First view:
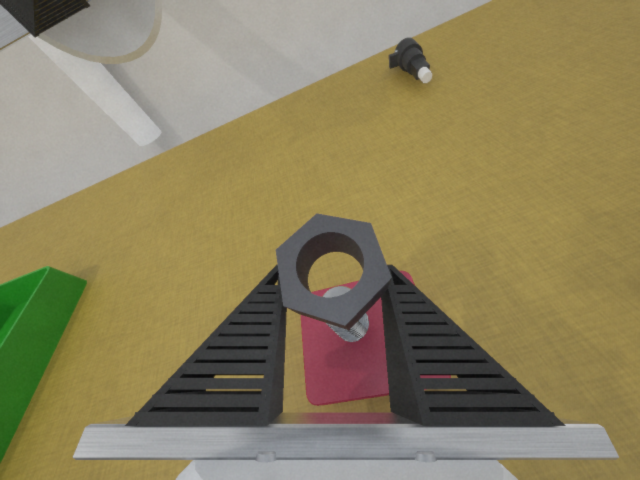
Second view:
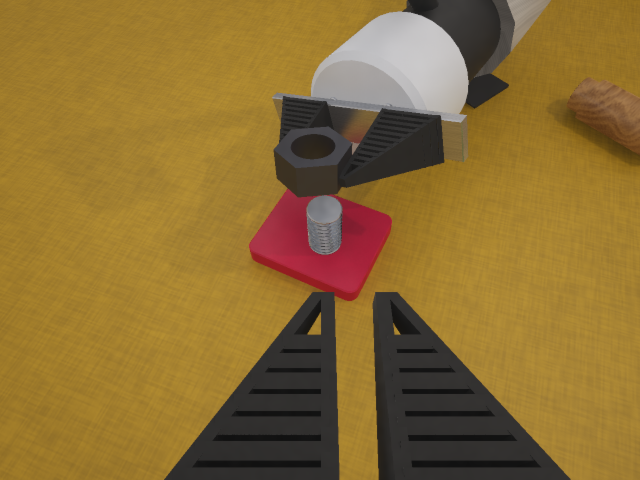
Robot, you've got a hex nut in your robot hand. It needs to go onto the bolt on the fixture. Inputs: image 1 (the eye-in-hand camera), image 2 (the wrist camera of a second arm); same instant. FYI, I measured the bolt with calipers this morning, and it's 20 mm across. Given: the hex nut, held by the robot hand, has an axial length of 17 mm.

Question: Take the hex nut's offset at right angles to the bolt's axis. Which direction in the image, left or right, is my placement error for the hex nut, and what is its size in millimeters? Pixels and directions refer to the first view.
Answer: Right, 4.4 mm

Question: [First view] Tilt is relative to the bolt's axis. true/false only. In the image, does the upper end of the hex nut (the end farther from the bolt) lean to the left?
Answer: false

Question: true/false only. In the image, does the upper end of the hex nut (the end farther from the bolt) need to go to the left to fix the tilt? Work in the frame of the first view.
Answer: true

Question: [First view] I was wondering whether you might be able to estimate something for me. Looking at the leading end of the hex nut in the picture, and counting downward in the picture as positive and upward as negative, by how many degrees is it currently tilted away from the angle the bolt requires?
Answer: -9°

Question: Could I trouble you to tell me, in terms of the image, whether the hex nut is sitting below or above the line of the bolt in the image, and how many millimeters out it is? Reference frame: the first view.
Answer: Above, 1.6 mm

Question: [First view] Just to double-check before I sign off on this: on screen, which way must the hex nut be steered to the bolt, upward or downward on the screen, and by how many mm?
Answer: Downward, 1.6 mm

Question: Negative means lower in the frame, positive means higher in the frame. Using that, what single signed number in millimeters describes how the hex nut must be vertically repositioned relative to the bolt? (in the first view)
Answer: -1.6 mm
